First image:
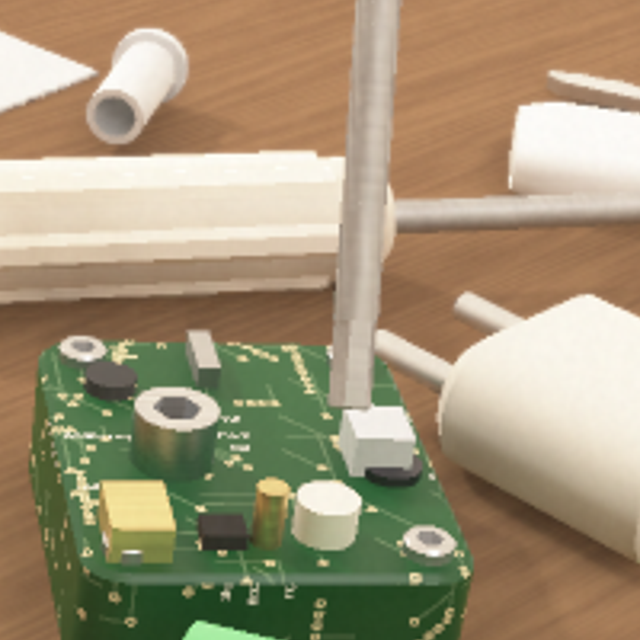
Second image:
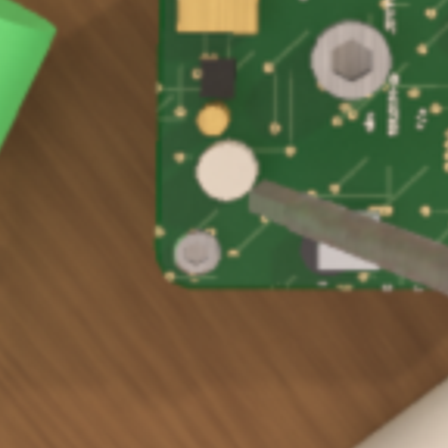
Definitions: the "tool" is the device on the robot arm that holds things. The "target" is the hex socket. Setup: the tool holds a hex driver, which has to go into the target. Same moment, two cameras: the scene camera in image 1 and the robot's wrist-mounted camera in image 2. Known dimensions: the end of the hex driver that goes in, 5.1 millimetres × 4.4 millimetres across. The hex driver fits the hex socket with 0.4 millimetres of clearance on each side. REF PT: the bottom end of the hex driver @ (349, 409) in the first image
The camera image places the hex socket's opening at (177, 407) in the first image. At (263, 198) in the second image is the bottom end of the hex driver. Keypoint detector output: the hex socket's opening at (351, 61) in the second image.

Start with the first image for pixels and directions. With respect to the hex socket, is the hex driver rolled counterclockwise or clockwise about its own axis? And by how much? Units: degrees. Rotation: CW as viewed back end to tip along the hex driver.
Counterclockwise, 2.5°
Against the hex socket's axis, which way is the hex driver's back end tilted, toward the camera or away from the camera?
Away
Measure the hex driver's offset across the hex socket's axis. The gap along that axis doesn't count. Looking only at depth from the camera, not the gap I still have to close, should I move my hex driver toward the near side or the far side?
Toward the far side.
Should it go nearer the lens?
No
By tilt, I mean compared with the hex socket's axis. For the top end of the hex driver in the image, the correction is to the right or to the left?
right
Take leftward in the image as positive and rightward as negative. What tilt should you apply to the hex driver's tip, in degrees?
3.9°
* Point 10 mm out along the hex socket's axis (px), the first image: (186, 332)
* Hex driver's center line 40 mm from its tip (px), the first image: (374, 54)
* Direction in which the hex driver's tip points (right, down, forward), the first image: [-0.07, 1.00, 0.04]
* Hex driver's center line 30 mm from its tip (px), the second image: (383, 245)
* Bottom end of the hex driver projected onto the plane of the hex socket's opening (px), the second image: (264, 191)
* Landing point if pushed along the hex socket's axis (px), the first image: (341, 457)
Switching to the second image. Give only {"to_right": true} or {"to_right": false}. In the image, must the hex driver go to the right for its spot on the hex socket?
{"to_right": true}
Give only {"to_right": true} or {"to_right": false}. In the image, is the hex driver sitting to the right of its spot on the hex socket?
{"to_right": false}
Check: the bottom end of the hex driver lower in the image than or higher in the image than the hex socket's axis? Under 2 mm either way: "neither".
Lower
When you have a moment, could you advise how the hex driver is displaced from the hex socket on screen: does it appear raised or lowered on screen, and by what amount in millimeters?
Lowered, 16.9 mm
